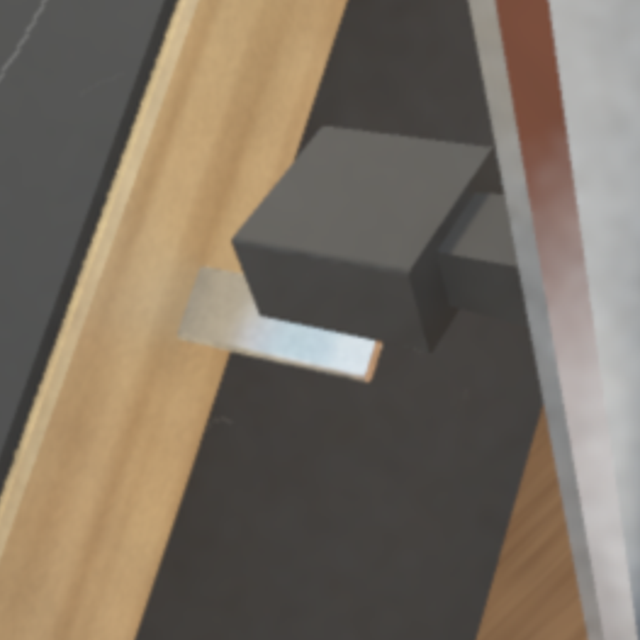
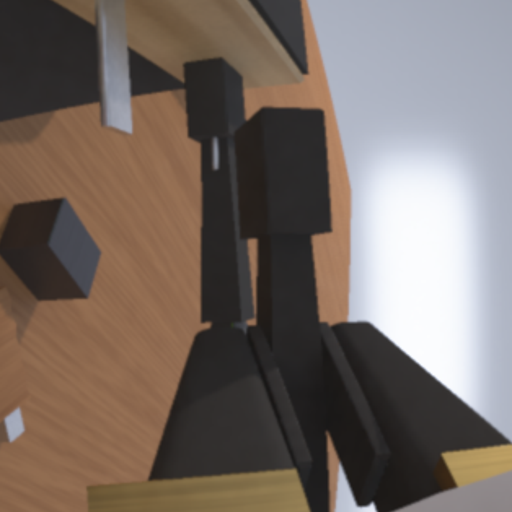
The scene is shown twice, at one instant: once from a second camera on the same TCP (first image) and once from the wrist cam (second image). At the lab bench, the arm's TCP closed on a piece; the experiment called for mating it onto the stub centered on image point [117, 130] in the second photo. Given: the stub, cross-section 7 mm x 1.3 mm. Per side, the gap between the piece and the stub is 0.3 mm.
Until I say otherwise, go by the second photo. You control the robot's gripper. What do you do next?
Turn the piece 28.6° anticlockwise, as seen from its back end. Move the piece 18.6 mm to the left and 2.4 mm further from the camera. Then guide it straight on.

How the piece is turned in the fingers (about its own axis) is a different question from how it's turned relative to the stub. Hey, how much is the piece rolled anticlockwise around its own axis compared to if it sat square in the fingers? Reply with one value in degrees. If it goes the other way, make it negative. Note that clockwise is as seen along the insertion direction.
0.0

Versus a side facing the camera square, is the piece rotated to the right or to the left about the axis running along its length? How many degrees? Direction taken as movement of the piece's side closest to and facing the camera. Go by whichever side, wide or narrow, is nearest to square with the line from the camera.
17.2° right
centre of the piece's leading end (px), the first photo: (290, 219)
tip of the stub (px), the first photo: (378, 341)
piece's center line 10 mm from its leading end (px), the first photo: (414, 240)
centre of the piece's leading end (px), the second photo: (276, 119)
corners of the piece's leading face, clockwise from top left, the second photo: (232, 131), (260, 105), (325, 108), (289, 131)
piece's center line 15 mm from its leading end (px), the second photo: (283, 247)
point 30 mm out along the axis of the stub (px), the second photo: (131, 378)
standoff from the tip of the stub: 0.2 mm
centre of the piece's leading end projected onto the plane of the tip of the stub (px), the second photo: (276, 118)
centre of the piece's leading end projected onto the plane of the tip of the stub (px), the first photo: (287, 219)

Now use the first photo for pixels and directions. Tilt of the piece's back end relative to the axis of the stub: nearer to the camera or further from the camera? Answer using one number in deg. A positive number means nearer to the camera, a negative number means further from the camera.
0.1
